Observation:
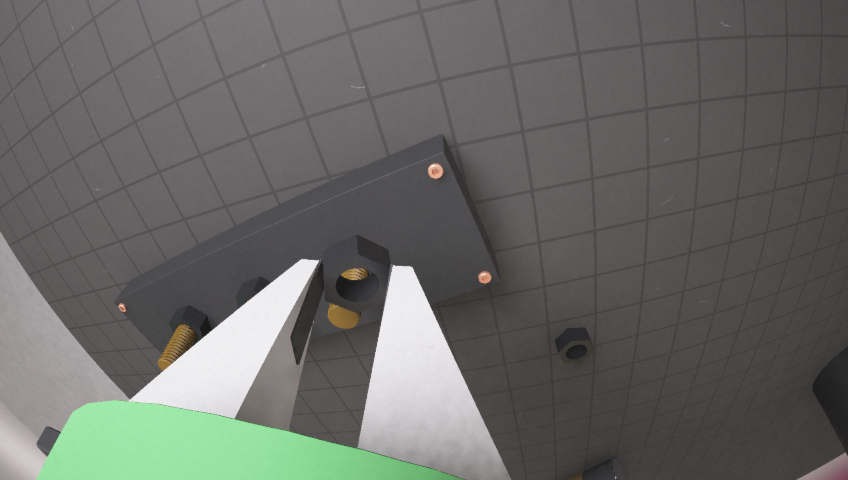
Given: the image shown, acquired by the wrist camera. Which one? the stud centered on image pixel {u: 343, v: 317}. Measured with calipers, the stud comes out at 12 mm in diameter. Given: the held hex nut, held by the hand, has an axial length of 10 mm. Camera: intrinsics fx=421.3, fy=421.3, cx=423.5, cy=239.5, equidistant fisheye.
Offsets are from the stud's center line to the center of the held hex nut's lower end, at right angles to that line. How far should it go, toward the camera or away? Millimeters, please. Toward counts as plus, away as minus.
-28.0 mm
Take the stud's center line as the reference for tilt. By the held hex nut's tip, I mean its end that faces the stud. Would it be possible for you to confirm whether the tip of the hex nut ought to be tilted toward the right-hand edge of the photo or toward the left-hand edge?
It ought to be tilted toward the right-hand edge.
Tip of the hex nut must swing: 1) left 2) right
2
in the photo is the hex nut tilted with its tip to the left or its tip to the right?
left
